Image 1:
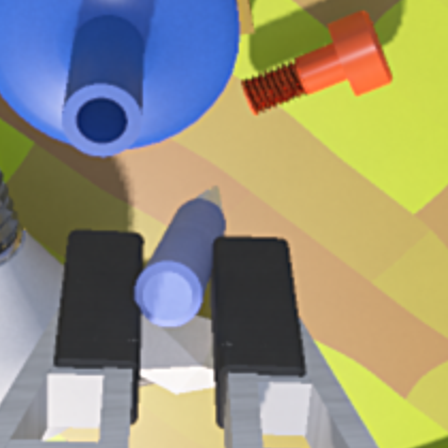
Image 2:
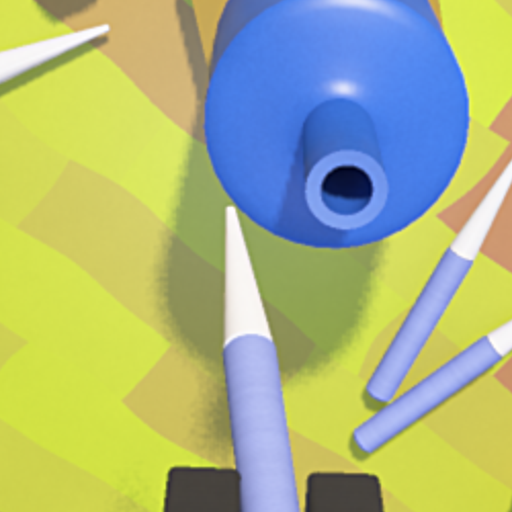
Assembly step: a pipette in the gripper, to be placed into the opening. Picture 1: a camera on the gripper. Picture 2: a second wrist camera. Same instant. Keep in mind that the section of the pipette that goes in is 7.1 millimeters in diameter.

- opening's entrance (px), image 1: (101, 120)
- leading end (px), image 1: (215, 189)
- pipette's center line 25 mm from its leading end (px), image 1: (203, 216)
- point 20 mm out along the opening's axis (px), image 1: (96, 175)
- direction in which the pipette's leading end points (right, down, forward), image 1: [0.10, -0.16, 0.98]
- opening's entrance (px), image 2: (346, 190)
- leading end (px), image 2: (230, 209)
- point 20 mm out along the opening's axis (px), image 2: (353, 232)
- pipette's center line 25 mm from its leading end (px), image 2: (245, 320)
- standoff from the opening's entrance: 18.9 mm
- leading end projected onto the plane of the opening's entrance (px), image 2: (233, 171)
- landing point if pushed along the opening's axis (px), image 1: (212, 137)
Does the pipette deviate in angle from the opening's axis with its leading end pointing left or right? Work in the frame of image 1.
right
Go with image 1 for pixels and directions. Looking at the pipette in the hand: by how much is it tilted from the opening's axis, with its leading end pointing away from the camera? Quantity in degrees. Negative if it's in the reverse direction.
+20
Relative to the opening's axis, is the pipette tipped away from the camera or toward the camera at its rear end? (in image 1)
toward
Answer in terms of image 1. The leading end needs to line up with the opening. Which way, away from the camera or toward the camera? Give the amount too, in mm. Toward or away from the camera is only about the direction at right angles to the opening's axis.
toward, 2.9 mm
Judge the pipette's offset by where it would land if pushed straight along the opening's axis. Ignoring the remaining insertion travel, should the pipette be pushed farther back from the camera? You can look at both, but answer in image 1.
No.
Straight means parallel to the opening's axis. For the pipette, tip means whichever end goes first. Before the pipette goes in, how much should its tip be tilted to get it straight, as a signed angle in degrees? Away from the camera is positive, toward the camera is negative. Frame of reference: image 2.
+20°
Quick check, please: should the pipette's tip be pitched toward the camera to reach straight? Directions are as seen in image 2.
No
